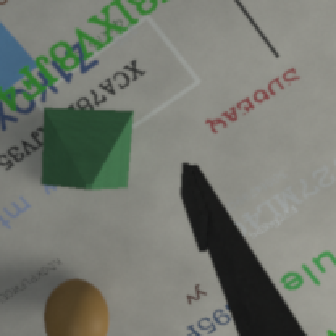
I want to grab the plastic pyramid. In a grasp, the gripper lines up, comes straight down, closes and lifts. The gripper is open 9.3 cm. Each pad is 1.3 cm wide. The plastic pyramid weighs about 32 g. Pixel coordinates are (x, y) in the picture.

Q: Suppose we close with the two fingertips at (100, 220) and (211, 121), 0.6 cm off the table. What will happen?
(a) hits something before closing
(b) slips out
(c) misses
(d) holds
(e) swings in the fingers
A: c
